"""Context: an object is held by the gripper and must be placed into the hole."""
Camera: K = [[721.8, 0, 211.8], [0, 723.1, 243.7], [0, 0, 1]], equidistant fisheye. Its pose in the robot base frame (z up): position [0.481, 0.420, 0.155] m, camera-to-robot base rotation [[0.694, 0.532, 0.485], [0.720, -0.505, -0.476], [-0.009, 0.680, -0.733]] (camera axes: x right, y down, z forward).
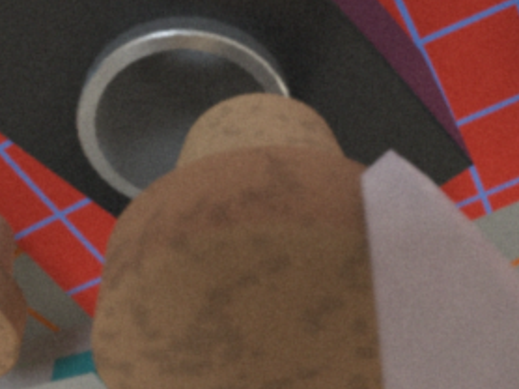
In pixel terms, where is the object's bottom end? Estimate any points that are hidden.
(259, 160)
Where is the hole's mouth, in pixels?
(184, 129)
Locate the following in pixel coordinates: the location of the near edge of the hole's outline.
(181, 48)
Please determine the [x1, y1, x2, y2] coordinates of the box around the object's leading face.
[182, 93, 336, 218]
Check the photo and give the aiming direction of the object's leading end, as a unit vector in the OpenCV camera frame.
[0.01, -0.68, 0.74]
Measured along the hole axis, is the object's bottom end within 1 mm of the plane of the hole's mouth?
No
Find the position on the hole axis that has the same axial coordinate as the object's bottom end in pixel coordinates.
(182, 164)
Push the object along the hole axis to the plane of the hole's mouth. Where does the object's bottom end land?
(257, 125)
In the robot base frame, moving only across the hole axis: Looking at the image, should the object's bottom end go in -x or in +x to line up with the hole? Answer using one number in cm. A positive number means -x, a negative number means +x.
0.79
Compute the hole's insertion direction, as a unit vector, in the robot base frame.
[0.00, 0.00, -1.00]
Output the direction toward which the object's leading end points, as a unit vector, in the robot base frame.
[0.00, 0.00, -1.00]
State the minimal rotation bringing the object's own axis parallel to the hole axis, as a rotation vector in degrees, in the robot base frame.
[0, 0, 0]
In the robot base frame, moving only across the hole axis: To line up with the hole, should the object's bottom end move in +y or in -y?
-y
